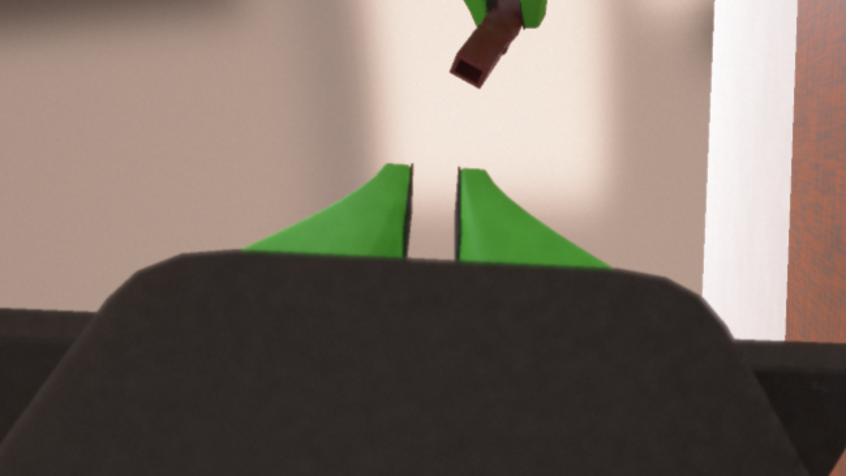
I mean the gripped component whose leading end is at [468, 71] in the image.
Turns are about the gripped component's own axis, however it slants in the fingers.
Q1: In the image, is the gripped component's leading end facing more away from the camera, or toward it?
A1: toward

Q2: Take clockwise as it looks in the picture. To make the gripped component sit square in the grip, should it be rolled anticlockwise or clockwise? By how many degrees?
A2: anticlockwise, 31.9 deg

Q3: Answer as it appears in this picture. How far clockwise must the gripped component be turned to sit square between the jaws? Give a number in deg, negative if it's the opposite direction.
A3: -31.9

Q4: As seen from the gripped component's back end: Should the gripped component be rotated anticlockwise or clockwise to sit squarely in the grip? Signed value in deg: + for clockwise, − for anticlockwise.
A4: 31.9
